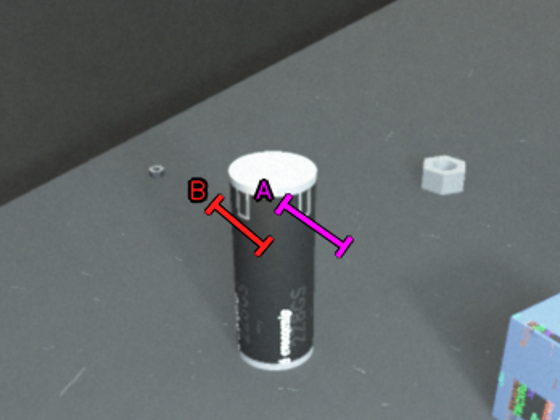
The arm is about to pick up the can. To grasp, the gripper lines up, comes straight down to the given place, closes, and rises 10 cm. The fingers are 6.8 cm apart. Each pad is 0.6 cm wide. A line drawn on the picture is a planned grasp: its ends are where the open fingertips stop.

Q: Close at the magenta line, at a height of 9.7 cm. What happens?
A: A finger hits the can on the way in.
